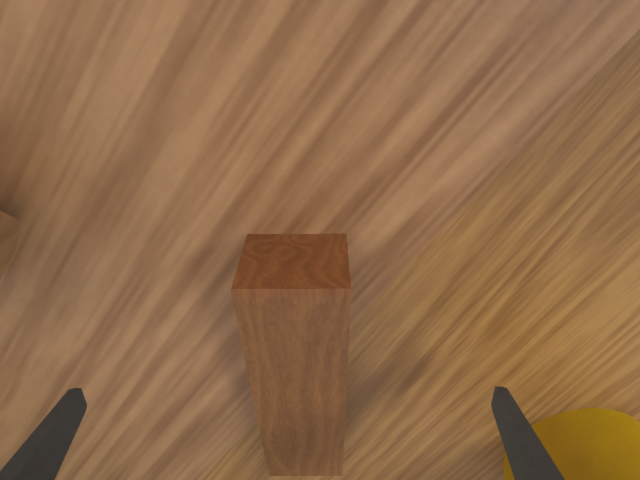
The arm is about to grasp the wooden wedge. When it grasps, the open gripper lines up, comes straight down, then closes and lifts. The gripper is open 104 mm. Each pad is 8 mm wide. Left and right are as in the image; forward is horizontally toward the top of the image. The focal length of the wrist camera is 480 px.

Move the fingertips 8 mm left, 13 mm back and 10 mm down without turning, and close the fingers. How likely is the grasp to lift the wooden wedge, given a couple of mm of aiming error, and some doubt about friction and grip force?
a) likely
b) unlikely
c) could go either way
c
